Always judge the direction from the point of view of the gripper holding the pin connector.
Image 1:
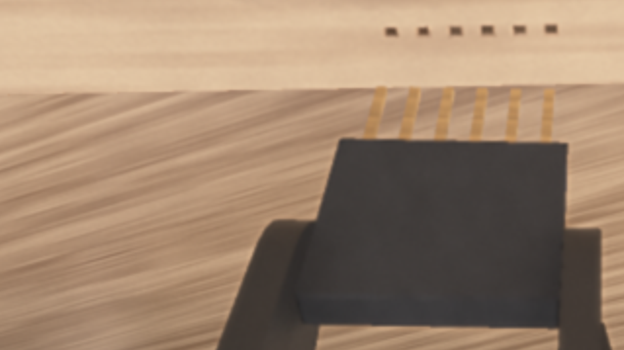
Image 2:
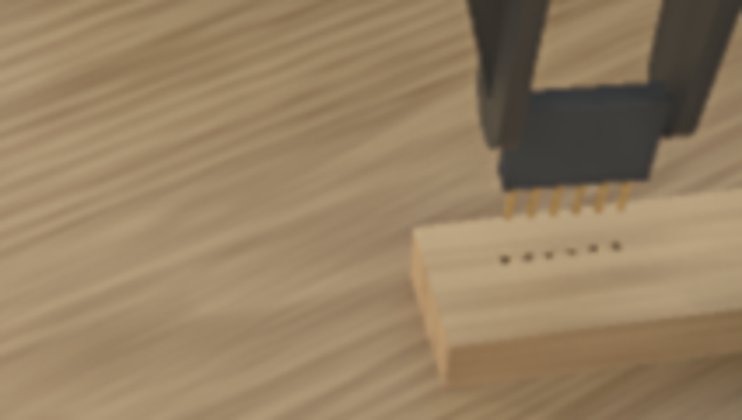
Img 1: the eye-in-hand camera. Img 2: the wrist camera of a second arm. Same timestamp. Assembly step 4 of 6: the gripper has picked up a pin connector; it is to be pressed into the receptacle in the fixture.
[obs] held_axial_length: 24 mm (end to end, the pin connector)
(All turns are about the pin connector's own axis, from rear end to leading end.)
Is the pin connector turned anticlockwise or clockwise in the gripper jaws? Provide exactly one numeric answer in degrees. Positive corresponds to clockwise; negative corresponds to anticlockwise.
-1
